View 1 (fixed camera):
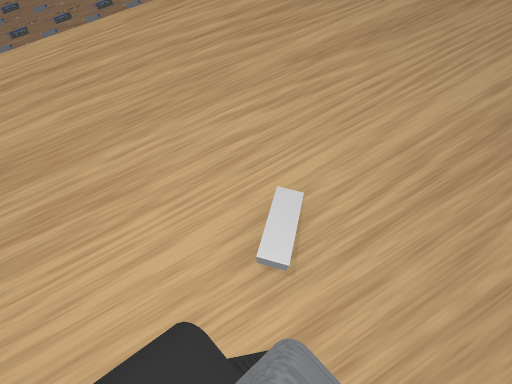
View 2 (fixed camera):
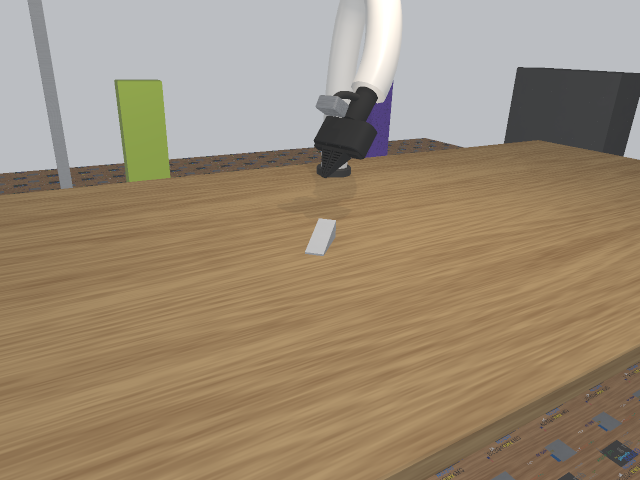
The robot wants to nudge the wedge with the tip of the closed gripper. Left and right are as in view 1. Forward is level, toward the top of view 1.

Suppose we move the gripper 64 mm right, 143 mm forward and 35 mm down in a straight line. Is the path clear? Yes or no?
Yes
